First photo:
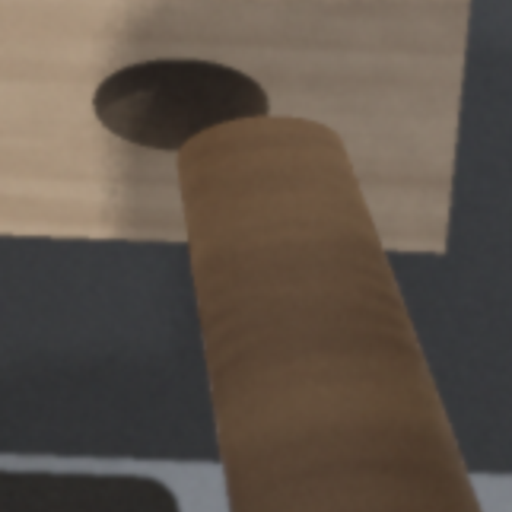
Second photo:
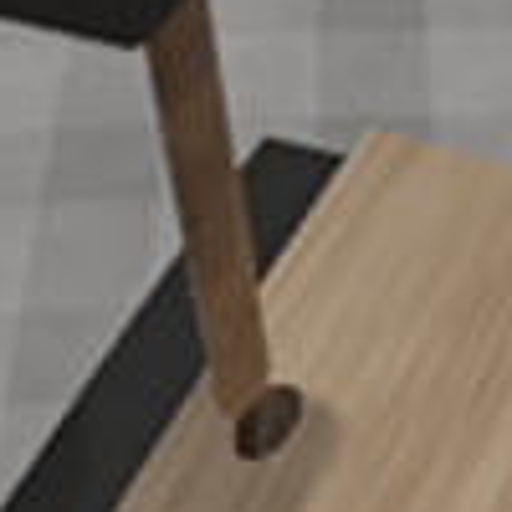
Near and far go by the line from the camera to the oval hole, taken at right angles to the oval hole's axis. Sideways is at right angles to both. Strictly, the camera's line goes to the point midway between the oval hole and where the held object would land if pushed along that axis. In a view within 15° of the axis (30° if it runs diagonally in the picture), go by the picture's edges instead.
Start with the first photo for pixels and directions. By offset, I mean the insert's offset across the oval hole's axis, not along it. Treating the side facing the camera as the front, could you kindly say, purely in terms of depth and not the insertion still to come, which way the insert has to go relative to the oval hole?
Toward the front
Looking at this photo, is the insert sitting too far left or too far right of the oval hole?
It's sitting too far right.
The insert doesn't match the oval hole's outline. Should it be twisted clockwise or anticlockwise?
clockwise
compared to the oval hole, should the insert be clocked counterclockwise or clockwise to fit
clockwise
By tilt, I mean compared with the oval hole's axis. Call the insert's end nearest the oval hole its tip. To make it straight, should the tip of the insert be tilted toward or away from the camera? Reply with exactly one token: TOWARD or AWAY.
AWAY
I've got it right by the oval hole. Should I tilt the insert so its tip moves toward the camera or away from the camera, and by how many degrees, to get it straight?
Tip away from the camera, 4°
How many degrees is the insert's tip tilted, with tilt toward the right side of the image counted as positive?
3°
